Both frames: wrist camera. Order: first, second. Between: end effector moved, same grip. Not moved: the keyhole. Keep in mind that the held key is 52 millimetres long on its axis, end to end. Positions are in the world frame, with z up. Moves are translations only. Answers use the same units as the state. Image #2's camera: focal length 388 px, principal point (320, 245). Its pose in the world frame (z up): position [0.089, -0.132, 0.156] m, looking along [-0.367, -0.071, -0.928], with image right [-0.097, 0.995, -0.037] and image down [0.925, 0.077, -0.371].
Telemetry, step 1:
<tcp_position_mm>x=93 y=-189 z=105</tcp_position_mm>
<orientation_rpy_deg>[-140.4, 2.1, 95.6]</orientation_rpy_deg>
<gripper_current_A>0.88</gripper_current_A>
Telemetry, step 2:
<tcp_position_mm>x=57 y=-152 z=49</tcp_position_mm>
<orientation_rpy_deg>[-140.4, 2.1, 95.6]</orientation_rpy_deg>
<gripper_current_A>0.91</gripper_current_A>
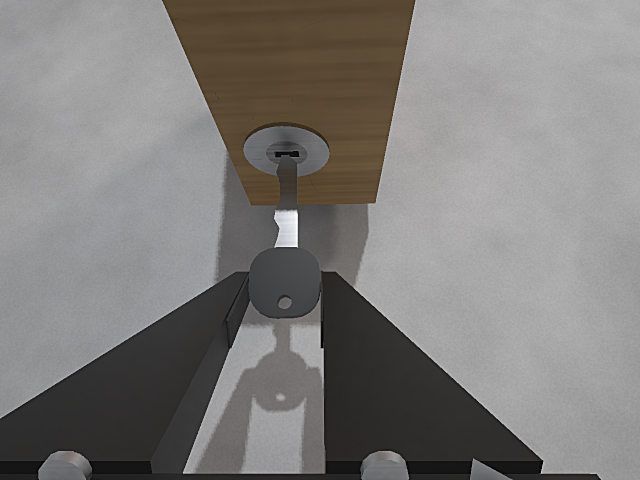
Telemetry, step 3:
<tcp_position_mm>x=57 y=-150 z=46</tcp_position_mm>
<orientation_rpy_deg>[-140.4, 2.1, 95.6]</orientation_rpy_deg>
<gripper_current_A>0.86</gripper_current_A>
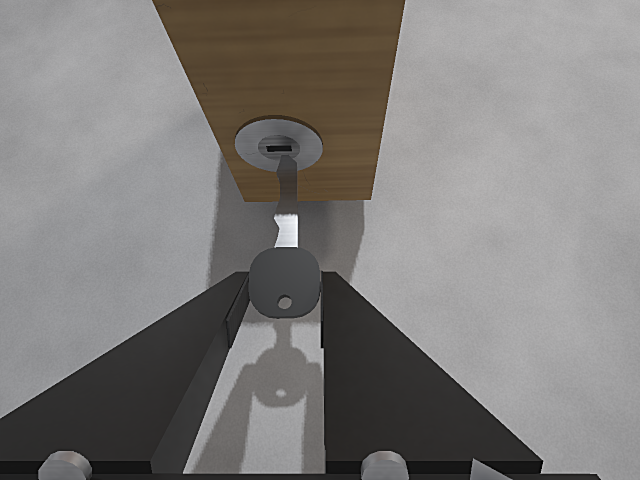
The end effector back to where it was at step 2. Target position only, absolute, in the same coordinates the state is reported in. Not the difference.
x=57 y=-152 z=49

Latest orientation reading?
[-140.4, 2.1, 95.6]
